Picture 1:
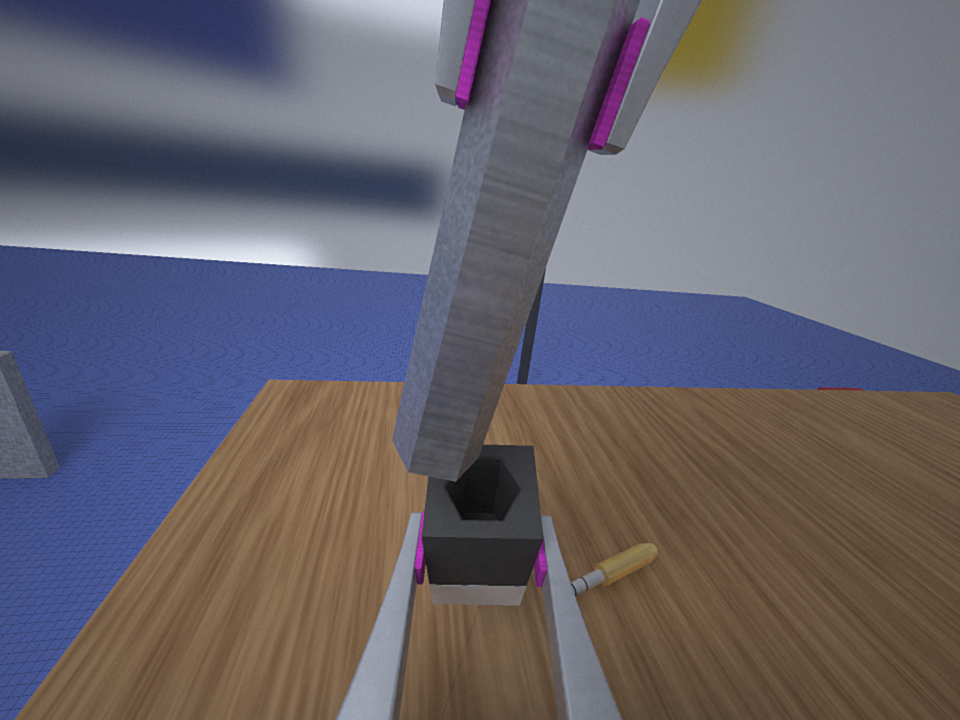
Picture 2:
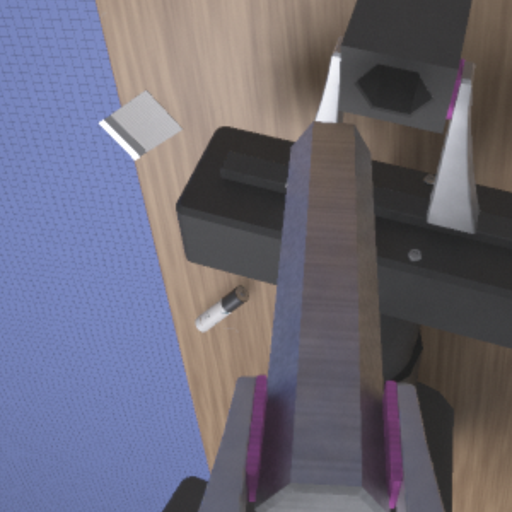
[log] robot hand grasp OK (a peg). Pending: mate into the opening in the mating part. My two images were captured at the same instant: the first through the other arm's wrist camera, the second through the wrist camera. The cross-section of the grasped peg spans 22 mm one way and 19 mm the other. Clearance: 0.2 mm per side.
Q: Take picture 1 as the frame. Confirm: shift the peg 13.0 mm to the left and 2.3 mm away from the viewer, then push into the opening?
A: Not yet. That move goes the wrong way. Tilt the peg's back end 14° to the left and 16° toward the viewer, pivoting on its tip. Shift the peg 13.0 mm to the right and 2.3 mm away from the viewer. Then slide it straight in.

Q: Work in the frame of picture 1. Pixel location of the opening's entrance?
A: (482,486)

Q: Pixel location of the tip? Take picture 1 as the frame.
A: (435,451)

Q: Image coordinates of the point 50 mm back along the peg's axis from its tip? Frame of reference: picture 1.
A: (491,256)

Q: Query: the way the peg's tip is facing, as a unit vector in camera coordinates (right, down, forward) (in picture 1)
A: [-0.27, 0.86, 0.43]

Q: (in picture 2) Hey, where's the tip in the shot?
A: (331,147)

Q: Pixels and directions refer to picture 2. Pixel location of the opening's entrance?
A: (393,91)

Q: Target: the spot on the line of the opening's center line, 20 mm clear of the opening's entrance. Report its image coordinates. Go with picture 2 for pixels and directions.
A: (378,146)

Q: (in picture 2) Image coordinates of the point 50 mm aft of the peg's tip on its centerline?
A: (327,296)

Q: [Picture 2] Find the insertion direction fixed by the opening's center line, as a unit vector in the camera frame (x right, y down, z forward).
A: [0.26, -0.75, 0.61]

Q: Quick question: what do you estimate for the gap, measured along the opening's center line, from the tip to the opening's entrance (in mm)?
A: 22.0 mm

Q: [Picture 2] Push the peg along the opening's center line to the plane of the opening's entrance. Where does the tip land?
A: (350,88)

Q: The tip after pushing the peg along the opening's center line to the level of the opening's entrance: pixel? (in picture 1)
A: (438,494)

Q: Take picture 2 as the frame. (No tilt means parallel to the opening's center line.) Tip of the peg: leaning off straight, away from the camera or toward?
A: Away

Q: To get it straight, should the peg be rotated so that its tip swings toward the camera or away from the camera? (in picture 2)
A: Toward the camera

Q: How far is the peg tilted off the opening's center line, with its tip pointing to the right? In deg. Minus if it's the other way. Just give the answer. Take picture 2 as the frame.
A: -11
